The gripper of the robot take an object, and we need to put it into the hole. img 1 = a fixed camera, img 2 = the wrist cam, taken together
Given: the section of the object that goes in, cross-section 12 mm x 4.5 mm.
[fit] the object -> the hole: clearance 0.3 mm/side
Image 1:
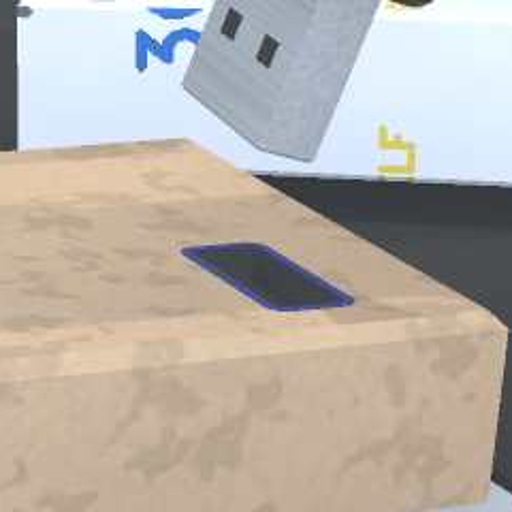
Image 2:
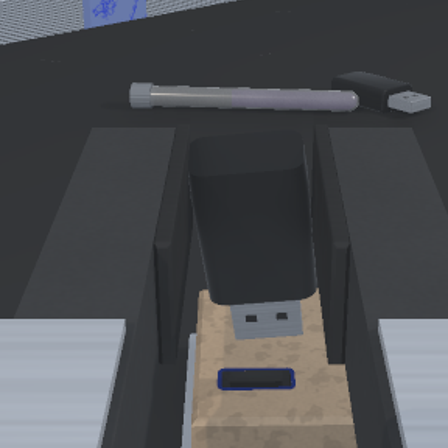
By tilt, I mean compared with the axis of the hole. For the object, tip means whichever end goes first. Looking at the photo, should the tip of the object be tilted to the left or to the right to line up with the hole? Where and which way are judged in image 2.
To the left.

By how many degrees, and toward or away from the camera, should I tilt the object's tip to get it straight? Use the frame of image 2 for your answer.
17 degrees, toward the camera.

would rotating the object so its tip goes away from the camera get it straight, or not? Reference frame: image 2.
no

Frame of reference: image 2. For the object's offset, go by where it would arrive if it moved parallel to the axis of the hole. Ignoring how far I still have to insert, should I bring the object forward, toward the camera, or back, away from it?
I should bring it forward.

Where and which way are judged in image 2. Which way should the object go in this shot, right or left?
It should go left.

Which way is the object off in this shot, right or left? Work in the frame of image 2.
It's off to the right.
